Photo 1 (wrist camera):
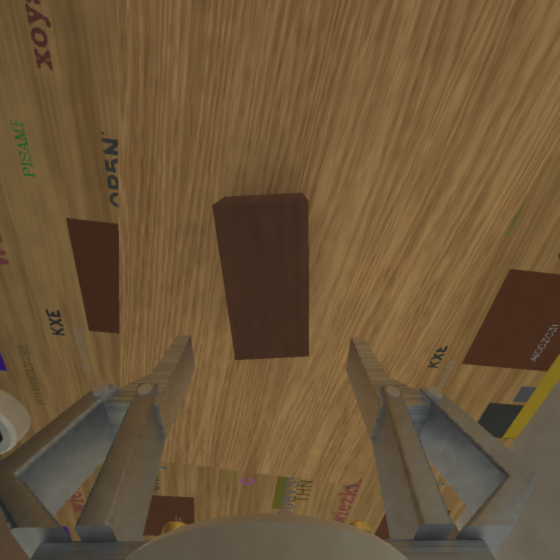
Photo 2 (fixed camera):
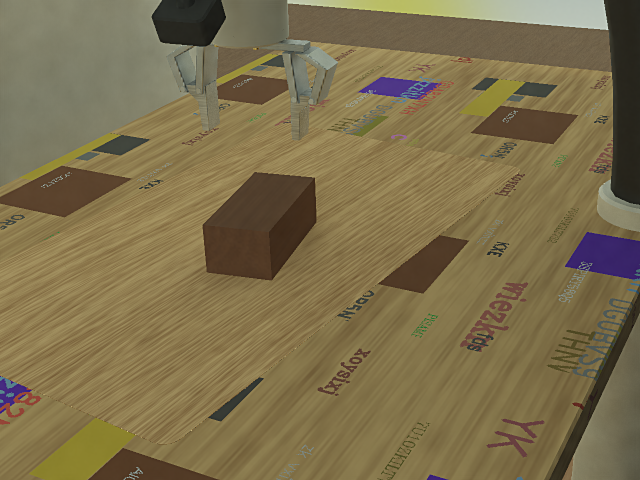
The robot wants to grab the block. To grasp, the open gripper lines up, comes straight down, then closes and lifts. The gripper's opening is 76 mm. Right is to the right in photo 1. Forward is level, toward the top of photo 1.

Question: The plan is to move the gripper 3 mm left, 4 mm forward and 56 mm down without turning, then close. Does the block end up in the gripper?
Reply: No
